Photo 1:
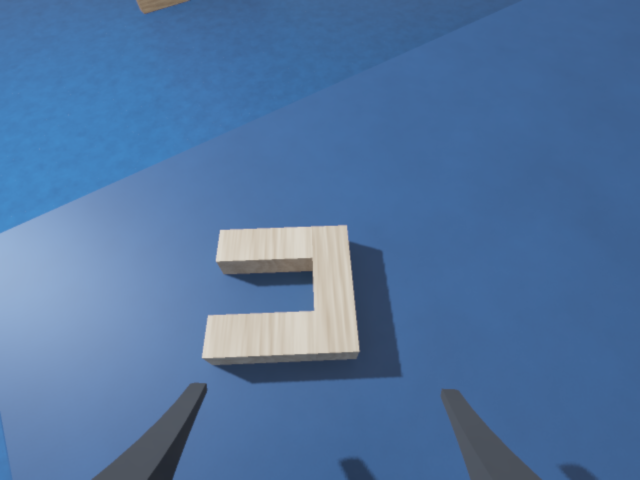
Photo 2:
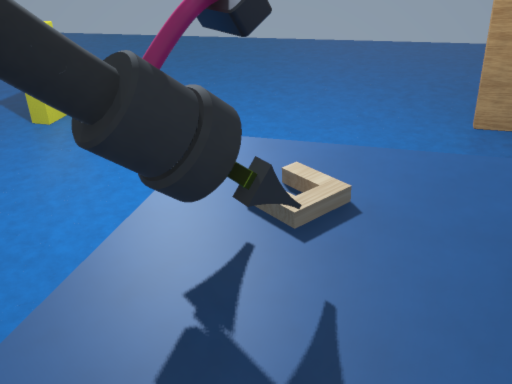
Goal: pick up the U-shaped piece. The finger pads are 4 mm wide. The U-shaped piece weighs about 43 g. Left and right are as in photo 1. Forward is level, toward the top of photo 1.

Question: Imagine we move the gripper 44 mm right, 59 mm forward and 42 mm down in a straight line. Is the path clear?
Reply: No
